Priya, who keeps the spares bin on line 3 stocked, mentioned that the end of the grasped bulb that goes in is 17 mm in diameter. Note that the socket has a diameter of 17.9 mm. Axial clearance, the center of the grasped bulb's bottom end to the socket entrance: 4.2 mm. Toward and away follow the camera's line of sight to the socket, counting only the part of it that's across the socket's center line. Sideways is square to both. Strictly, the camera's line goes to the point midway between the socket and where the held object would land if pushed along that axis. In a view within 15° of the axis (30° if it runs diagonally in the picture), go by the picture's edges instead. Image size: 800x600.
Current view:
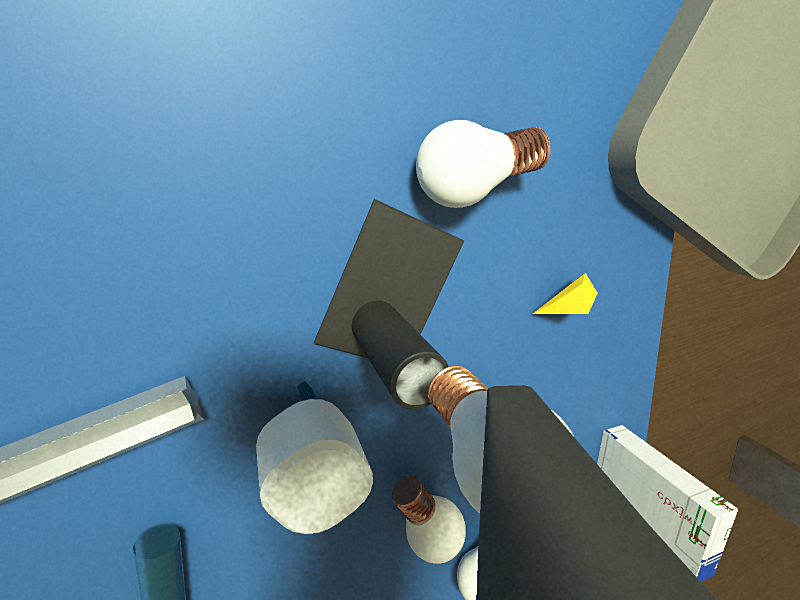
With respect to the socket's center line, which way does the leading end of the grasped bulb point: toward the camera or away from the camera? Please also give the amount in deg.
0.0°

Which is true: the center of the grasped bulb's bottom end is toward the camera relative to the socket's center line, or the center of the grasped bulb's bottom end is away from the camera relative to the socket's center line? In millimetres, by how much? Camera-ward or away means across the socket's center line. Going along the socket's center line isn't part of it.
6.1 mm away

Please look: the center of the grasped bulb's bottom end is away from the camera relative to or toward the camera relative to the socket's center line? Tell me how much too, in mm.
6.1 mm away

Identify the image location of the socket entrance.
(421, 381)

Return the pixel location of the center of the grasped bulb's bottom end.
(449, 386)

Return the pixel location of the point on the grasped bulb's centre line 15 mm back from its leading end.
(472, 412)

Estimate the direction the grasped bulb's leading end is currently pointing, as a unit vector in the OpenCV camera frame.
[-0.35, -0.33, 0.88]

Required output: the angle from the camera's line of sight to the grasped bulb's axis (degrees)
41.7

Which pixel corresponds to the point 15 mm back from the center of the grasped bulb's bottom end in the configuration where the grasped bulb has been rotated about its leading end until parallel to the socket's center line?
(472, 412)

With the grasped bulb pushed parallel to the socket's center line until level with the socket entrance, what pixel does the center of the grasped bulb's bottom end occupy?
(444, 380)

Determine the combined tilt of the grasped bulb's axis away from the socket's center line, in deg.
0.0
